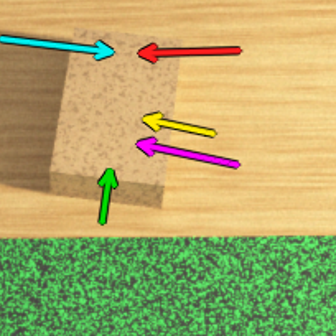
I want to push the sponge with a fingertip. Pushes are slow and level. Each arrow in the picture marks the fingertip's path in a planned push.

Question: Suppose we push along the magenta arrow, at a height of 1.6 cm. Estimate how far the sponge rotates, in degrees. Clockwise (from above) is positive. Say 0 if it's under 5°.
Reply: 13
